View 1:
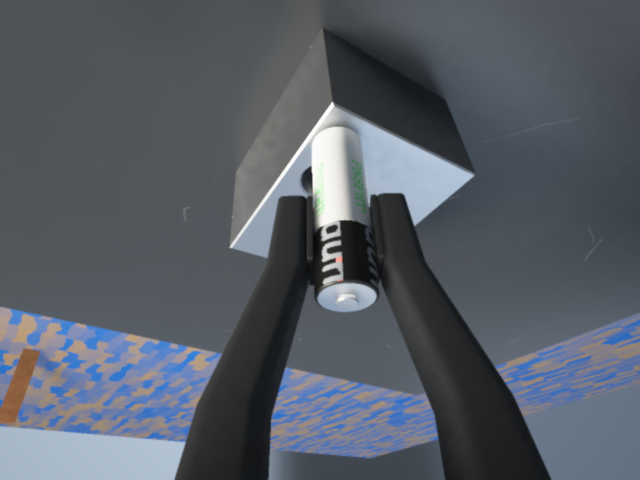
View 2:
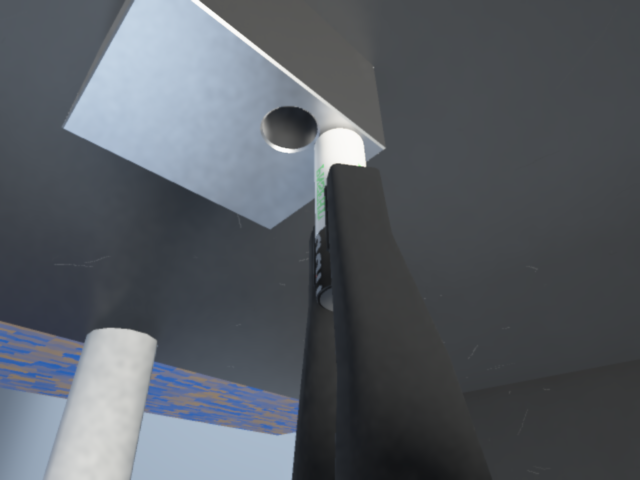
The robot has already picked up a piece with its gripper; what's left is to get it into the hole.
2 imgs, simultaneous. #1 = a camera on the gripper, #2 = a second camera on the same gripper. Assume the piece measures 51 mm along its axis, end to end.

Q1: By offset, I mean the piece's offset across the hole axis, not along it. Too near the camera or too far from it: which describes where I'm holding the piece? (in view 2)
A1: Too far from it.
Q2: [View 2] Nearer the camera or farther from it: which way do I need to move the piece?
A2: Nearer the camera.
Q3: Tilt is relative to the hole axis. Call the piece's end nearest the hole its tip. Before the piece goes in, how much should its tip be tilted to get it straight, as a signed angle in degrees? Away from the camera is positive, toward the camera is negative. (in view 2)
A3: -2.6°
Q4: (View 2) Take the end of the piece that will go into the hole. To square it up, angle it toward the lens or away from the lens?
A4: Toward the lens
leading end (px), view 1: [337, 146]
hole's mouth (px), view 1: [325, 181]
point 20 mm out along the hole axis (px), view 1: [330, 230]
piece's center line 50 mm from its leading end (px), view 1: [346, 298]
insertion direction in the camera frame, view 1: [-0.06, -0.80, 0.60]
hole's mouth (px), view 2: [290, 130]
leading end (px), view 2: [338, 147]
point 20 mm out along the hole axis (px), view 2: [288, 184]
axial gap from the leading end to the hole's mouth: 0 mm
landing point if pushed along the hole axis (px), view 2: [338, 146]
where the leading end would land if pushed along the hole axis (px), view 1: [336, 145]
